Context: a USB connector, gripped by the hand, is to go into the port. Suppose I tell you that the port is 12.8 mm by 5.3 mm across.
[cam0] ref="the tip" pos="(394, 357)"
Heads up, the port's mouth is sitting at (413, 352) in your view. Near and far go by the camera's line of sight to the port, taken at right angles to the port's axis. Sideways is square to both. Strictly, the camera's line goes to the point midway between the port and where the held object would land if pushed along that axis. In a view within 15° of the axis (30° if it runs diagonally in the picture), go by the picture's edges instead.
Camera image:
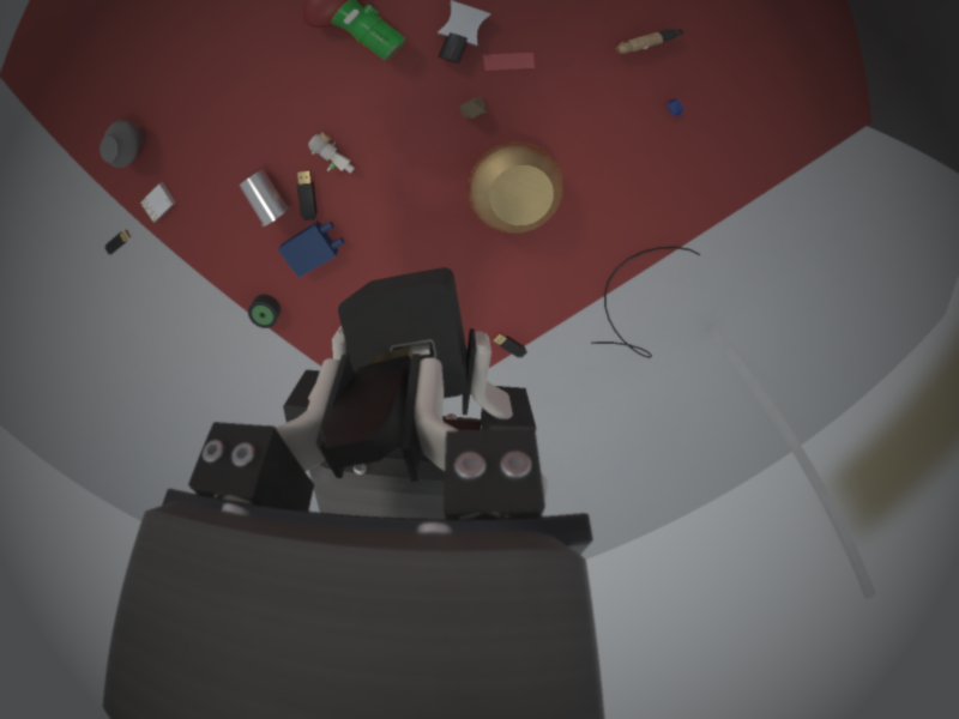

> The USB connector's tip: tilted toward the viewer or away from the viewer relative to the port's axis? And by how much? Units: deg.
0 degrees
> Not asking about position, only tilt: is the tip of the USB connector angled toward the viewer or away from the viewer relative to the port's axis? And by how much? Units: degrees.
0 degrees
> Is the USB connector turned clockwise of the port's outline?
No.
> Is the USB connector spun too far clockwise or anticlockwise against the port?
anticlockwise
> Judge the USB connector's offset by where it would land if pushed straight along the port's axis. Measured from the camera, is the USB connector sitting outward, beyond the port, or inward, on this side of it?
Outward
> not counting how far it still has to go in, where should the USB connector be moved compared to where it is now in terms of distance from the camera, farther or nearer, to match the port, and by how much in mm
nearer, 3.2 mm
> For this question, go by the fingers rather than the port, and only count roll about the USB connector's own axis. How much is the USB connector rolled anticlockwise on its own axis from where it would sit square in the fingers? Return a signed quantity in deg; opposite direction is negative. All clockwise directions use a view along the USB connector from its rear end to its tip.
13
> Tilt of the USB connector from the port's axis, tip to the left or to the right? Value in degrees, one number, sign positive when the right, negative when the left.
-1
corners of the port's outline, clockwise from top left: (391, 347), (431, 341), (435, 357), (395, 363)
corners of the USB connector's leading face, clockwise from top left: (374, 355), (410, 346), (415, 359), (378, 368)
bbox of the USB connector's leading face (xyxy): [374, 346, 415, 368]
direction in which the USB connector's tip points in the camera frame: [-0.04, -0.37, 0.93]
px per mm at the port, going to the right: 3.2
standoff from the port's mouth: 2.2 mm
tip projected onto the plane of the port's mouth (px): (395, 354)
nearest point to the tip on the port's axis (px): (412, 354)
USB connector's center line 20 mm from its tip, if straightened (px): (380, 386)
